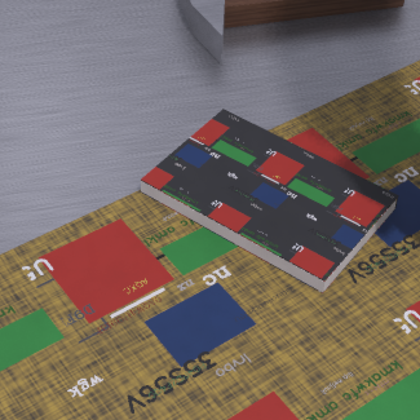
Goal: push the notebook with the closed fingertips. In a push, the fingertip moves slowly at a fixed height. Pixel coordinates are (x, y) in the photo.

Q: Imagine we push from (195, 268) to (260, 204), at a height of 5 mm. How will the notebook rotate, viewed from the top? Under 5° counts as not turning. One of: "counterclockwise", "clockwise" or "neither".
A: neither
